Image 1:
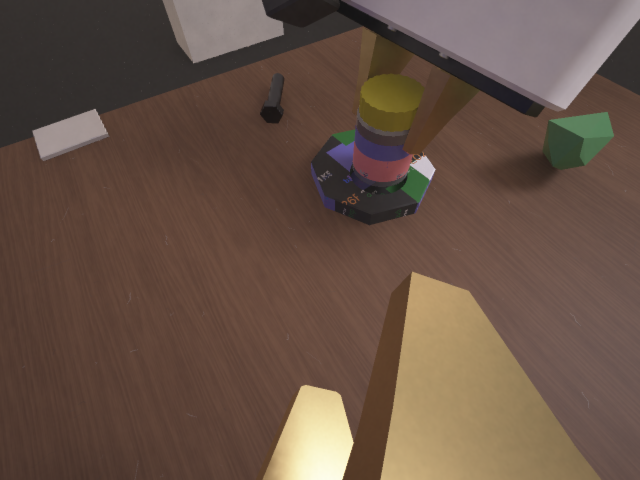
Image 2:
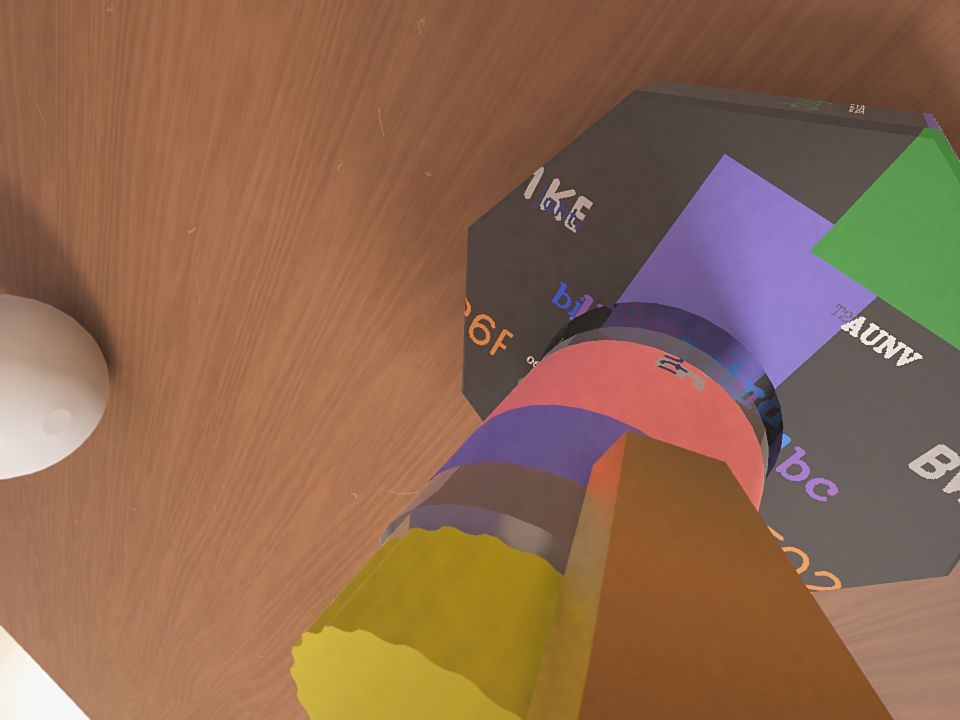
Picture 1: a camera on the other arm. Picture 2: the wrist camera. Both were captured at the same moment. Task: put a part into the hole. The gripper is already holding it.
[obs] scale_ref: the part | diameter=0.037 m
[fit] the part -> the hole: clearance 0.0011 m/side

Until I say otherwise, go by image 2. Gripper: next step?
It's lined up and straight, so slide it straight in.
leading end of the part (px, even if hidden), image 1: (379, 168)
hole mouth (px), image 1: (378, 172)
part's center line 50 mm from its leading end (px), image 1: (391, 102)
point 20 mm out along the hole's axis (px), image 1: (382, 150)
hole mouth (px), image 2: (646, 415)
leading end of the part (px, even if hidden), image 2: (639, 430)
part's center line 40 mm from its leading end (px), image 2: (527, 634)
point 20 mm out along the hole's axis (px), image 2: (604, 492)
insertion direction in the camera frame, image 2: [0.49, -0.45, 0.74]
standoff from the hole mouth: 4 mm
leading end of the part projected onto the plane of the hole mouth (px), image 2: (646, 416)
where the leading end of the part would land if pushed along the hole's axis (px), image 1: (378, 172)
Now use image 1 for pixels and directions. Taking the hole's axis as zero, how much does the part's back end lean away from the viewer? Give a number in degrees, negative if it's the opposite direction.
0
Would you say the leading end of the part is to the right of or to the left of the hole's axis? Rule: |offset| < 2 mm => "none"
none
